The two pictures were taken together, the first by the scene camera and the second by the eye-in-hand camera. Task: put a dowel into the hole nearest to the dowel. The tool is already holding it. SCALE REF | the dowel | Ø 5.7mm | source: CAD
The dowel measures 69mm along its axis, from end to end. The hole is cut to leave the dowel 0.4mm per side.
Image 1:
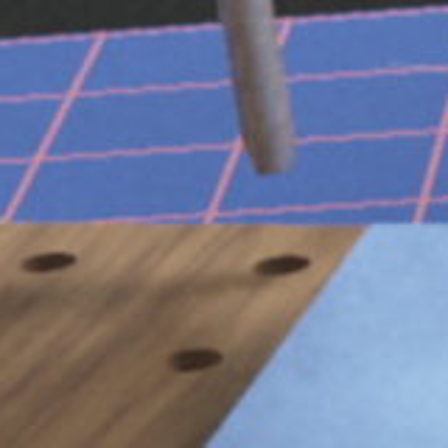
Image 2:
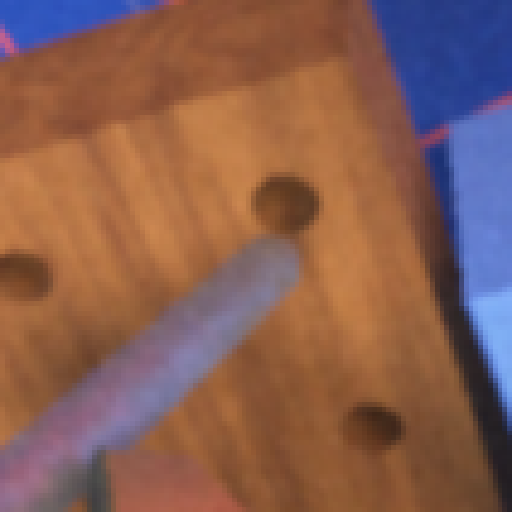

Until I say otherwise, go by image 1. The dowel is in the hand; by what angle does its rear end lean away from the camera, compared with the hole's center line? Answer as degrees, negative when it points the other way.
21
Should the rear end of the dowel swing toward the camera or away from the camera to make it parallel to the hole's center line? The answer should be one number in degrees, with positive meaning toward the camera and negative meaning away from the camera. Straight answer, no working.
21
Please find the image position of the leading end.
(273, 173)
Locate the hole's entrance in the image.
(280, 265)
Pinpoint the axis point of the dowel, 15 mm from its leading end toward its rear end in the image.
(250, 36)
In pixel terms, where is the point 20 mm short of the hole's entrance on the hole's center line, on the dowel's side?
(260, 90)
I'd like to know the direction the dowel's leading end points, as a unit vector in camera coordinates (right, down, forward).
[0.17, 0.98, 0.06]
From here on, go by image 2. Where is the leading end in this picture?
(280, 257)
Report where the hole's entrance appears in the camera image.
(285, 204)
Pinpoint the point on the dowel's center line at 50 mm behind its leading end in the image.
(20, 492)
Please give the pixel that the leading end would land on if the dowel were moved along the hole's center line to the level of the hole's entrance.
(285, 199)
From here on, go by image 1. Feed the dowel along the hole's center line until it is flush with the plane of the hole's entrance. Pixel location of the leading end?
(284, 263)
